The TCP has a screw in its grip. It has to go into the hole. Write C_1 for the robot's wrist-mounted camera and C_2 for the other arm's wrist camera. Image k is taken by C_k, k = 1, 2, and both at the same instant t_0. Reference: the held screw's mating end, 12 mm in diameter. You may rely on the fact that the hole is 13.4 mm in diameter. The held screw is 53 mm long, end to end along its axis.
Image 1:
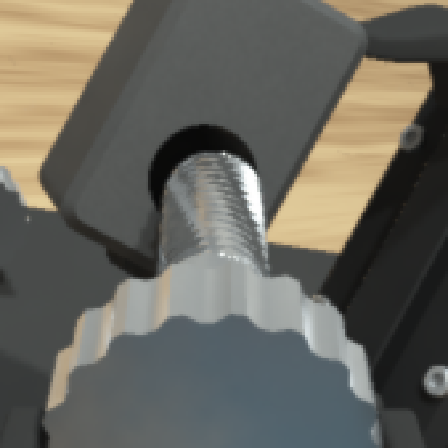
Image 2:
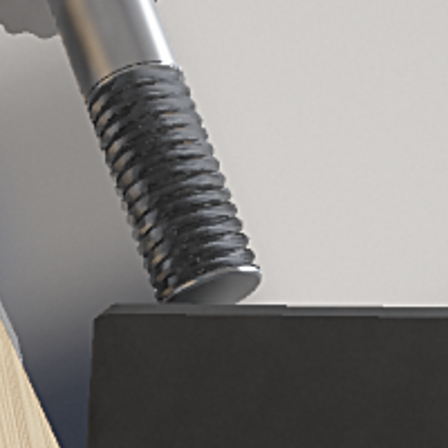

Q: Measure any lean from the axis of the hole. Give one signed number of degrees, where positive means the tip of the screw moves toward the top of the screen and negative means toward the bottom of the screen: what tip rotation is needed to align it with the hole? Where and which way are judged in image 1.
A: -18
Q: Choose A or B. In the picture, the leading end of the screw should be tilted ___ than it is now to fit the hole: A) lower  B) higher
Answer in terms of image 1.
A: A
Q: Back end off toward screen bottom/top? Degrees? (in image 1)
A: Toward screen bottom, 18°
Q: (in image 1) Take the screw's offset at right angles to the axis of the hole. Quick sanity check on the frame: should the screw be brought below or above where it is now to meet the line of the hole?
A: Above
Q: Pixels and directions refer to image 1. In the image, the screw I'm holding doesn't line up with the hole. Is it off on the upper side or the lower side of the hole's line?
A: lower
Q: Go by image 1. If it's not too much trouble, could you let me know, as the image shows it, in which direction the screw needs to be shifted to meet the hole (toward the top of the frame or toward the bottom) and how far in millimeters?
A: Toward the top of the frame, 2 mm
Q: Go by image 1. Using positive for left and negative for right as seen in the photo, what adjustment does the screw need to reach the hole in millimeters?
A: +1 mm
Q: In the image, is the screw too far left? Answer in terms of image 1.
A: No
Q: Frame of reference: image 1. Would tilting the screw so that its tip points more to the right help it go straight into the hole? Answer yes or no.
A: no
